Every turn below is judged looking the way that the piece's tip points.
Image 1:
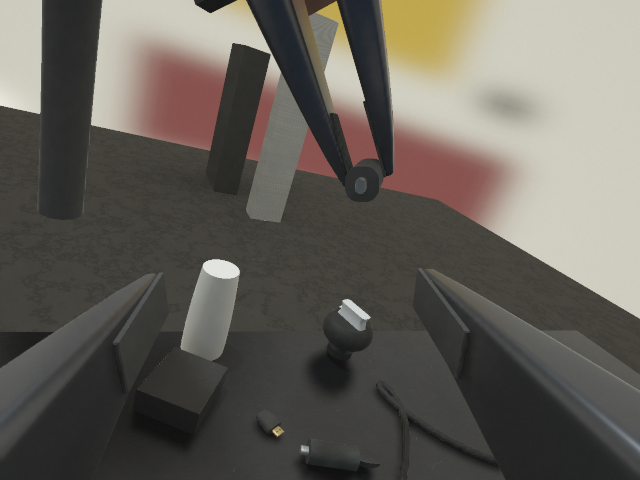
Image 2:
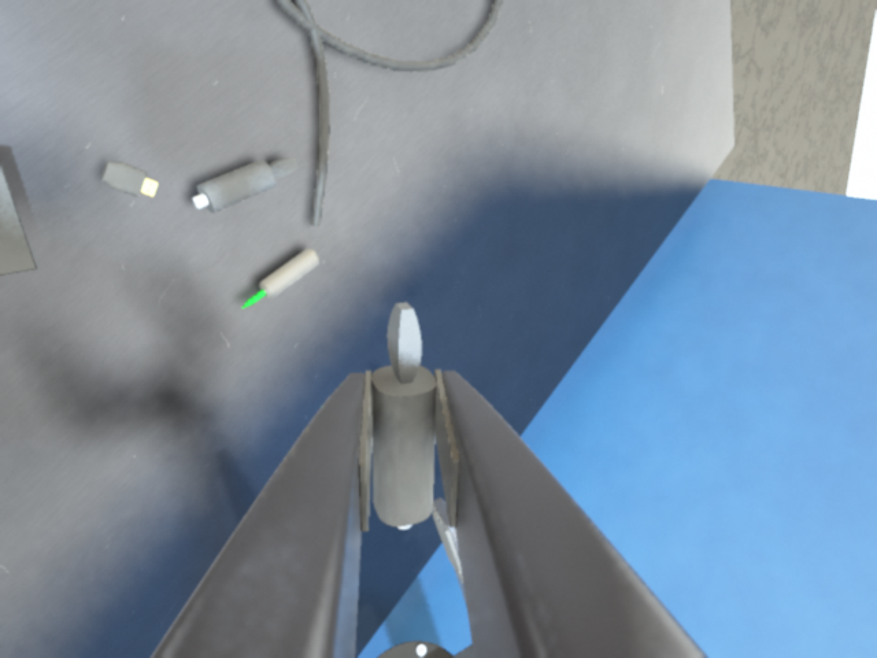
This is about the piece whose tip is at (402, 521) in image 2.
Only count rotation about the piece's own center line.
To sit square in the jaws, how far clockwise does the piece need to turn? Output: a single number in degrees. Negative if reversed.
17
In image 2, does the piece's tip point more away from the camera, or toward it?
away
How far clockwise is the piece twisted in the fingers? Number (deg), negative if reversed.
-17
